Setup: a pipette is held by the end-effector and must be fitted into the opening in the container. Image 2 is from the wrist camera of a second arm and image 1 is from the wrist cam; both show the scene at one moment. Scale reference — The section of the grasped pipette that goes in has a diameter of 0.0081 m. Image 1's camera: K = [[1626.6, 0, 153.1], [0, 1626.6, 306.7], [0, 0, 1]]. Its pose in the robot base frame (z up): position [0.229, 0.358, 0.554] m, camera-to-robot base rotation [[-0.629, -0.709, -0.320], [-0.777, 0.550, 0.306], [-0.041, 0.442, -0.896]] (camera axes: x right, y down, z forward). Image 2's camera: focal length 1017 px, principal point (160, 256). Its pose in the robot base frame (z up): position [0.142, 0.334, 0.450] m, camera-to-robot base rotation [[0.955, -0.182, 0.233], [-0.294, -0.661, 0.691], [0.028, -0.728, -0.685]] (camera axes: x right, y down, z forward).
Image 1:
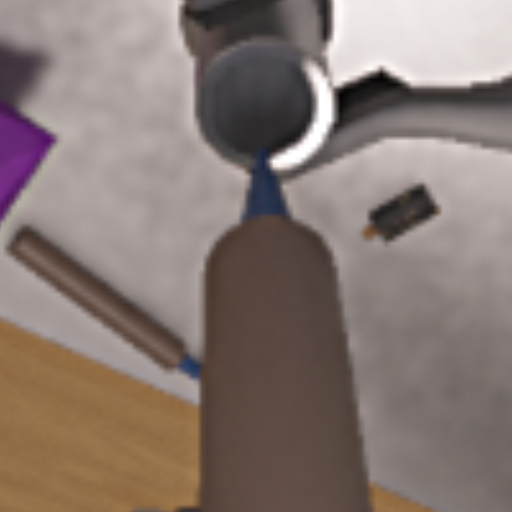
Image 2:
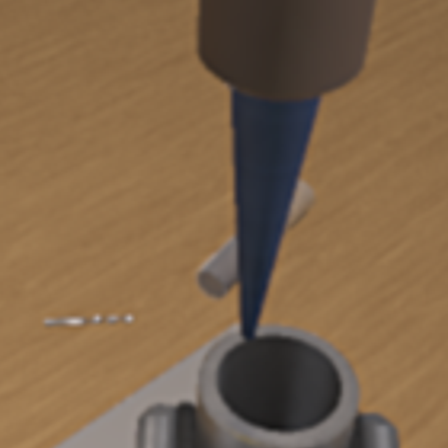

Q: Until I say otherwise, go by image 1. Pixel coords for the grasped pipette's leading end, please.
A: (262, 154)
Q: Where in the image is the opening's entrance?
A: (264, 107)
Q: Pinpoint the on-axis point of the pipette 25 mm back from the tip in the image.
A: (267, 242)
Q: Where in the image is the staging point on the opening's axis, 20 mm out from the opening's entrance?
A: (268, 170)
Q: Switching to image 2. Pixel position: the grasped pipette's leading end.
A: (247, 334)
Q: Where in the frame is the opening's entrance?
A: (278, 381)
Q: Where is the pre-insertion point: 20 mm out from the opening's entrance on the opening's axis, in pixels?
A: (300, 238)
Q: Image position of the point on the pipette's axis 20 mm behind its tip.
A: (265, 179)
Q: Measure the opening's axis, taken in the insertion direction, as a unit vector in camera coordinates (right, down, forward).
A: [-0.02, 0.73, 0.69]
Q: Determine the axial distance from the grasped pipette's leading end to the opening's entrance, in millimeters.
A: 5.4 mm
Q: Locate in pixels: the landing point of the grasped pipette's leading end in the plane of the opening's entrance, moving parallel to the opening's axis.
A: (243, 368)
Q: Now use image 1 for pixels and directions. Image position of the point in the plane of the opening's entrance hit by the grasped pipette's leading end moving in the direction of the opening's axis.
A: (261, 138)
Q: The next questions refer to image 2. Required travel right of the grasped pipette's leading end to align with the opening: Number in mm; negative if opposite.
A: 3.8
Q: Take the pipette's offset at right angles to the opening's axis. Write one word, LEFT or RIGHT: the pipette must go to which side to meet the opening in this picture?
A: RIGHT
